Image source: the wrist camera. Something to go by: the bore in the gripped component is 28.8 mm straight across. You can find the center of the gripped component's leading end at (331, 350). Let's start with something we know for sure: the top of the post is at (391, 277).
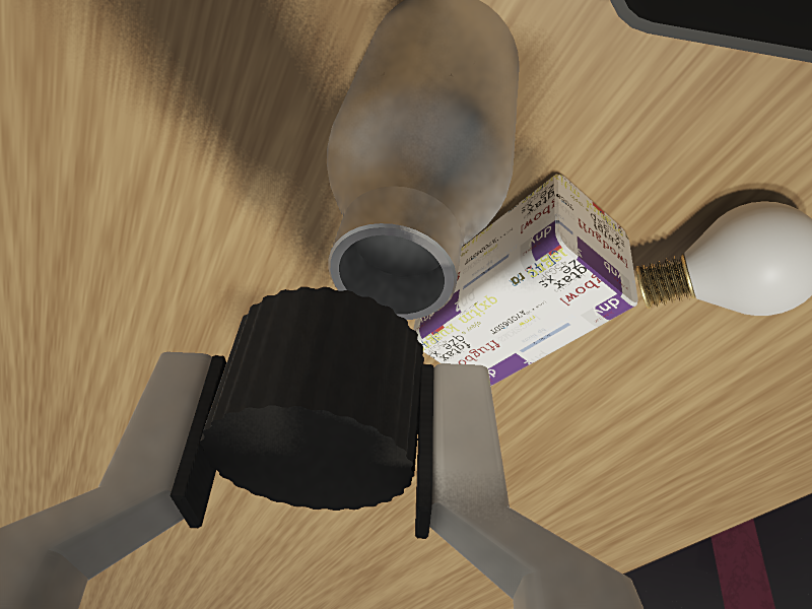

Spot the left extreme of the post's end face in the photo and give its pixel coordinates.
(330, 260)
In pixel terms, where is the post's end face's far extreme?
(379, 317)
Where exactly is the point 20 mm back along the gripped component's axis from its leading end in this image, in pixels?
(310, 453)
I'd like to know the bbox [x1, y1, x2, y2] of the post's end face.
[330, 227, 453, 320]
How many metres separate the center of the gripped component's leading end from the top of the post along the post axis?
0.030 m
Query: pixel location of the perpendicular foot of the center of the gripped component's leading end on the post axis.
(364, 385)
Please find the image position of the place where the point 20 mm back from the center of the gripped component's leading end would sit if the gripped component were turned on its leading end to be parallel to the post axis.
(301, 450)
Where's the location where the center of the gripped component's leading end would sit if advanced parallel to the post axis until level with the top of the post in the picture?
(365, 242)
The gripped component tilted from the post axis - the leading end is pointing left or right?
Left
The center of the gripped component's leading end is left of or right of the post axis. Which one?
Left
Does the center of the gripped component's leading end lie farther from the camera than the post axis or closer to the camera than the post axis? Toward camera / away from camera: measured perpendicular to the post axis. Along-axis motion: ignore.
Closer
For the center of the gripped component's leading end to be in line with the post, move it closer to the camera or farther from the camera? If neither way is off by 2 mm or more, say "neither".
Farther
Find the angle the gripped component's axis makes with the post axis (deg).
4 degrees
